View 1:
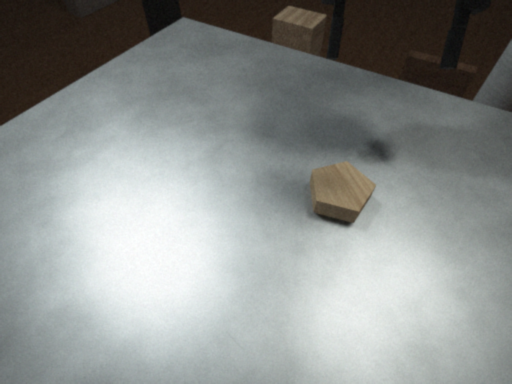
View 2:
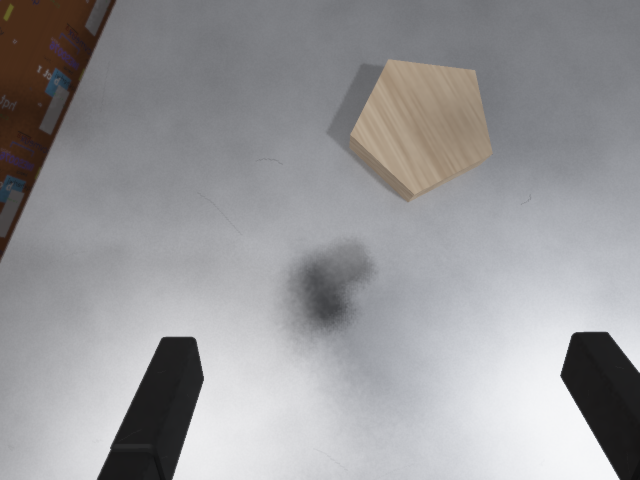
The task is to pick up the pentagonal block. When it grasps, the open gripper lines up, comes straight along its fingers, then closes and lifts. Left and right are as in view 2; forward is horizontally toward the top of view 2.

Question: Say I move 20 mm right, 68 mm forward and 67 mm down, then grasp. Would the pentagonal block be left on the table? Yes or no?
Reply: Yes

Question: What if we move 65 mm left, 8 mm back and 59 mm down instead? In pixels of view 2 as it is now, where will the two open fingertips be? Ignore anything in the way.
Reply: [73, 356] and [310, 353]
